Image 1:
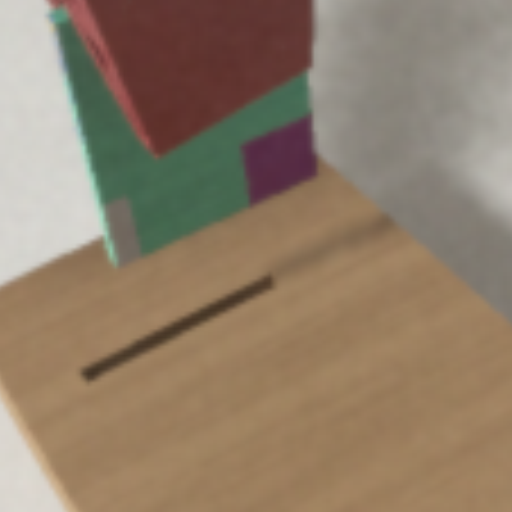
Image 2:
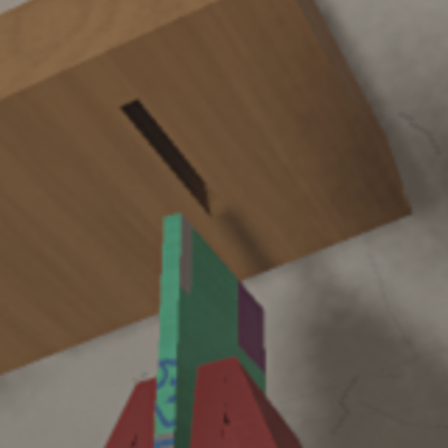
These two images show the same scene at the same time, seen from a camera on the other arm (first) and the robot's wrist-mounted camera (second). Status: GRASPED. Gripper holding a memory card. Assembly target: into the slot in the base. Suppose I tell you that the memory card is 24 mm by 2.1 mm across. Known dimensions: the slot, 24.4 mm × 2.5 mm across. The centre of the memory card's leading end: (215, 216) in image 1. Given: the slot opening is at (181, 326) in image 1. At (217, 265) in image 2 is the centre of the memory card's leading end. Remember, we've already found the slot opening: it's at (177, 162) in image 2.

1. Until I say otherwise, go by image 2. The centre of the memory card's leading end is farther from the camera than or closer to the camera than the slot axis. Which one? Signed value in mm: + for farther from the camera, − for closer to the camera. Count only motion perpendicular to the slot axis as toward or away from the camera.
6.7
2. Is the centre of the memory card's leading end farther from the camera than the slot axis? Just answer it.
yes
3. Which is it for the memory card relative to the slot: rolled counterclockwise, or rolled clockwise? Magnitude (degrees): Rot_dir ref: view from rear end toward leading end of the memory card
1 deg clockwise
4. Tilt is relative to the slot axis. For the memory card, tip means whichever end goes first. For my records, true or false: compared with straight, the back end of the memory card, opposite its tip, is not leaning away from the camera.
False
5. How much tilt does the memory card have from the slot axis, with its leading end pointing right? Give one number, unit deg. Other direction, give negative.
9
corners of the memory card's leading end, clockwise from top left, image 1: (110, 258), (308, 166), (318, 177), (118, 270)
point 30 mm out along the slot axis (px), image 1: (110, 97)
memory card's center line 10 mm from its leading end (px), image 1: (203, 147)
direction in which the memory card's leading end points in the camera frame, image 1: [0.00, 0.61, 0.79]
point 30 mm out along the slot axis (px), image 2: (210, 380)
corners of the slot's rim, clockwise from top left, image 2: (118, 106), (137, 98), (228, 211), (211, 218)
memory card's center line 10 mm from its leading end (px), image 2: (217, 340)
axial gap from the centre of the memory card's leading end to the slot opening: 11.2 mm
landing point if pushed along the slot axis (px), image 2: (205, 193)
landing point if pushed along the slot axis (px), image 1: (237, 295)
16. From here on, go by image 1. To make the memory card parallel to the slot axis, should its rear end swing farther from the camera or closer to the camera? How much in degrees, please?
9 deg farther
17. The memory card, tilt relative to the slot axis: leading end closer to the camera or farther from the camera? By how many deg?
9 deg farther
